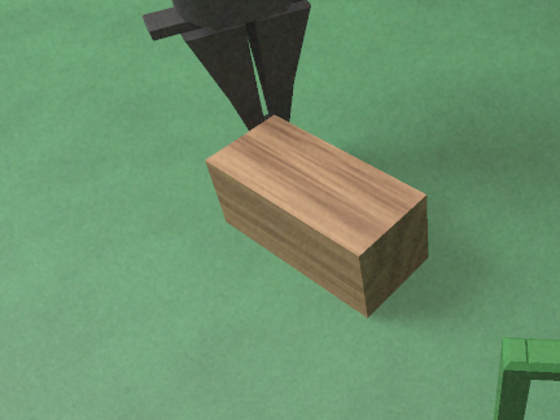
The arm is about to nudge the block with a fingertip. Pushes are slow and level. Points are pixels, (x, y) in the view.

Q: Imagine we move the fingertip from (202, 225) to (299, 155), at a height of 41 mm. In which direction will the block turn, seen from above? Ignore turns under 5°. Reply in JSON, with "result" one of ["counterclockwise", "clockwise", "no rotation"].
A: {"result": "clockwise"}
